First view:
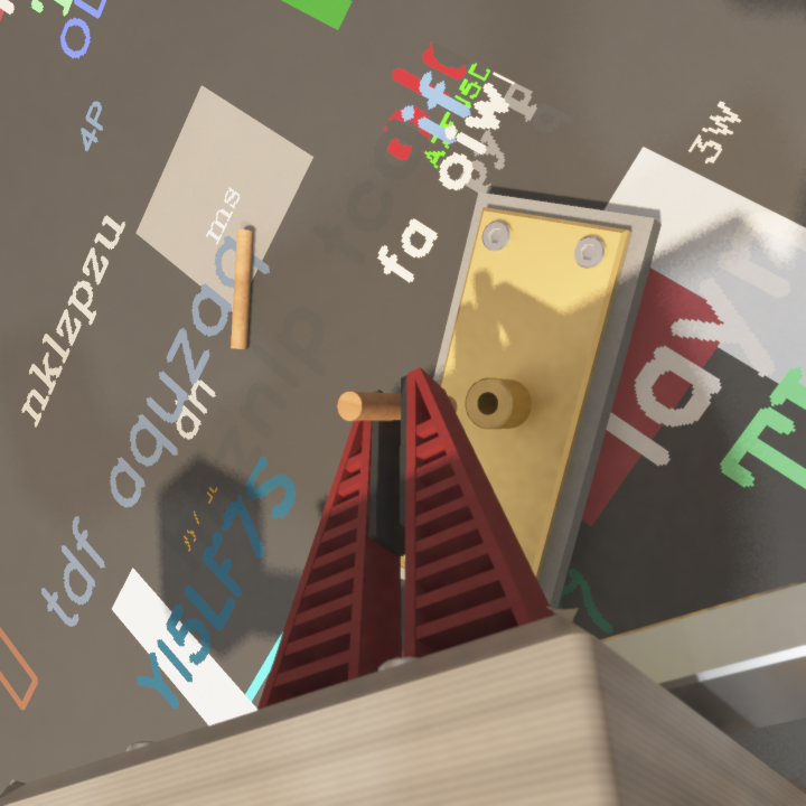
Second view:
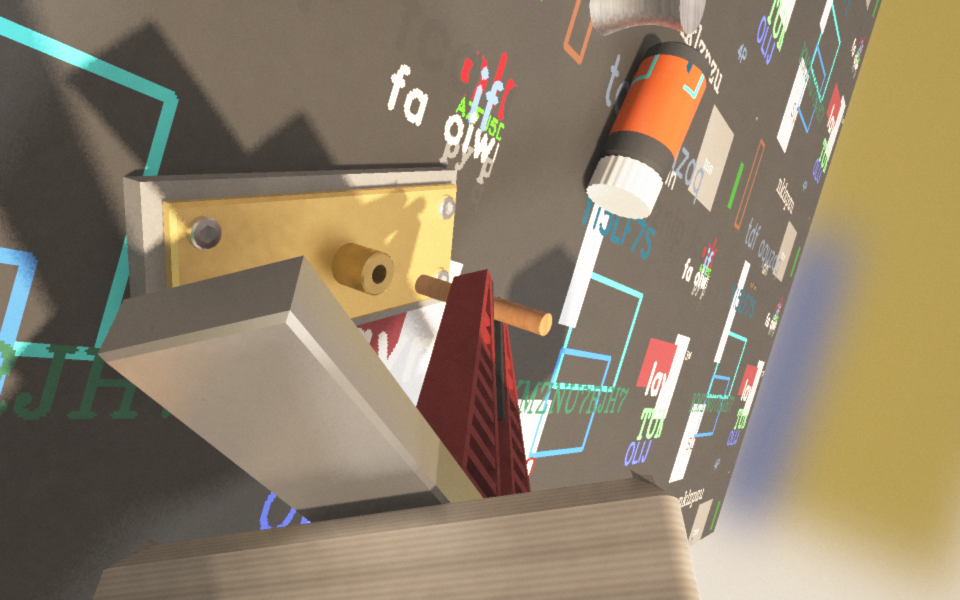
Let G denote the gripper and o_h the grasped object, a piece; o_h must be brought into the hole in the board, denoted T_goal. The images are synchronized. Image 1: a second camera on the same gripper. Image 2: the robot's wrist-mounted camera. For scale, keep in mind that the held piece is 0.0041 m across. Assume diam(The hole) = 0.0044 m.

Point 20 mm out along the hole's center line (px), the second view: x=448, y=297
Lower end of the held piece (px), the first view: x=446, y=407

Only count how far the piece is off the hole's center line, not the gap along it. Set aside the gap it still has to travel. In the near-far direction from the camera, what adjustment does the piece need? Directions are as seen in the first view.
Move it nearer the camera.

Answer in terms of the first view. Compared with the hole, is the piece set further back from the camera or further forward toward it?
Further back
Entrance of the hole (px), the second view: x=379, y=274
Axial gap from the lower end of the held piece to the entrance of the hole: 13.6 mm
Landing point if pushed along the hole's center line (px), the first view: x=479, y=407
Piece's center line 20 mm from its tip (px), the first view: x=386, y=406
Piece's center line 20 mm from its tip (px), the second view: x=500, y=309
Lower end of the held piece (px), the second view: x=421, y=284
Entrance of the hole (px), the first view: x=487, y=403
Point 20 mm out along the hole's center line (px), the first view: x=438, y=402

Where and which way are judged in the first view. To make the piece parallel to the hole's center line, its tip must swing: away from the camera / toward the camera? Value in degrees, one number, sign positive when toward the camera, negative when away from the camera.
0
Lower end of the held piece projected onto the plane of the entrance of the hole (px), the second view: x=375, y=268
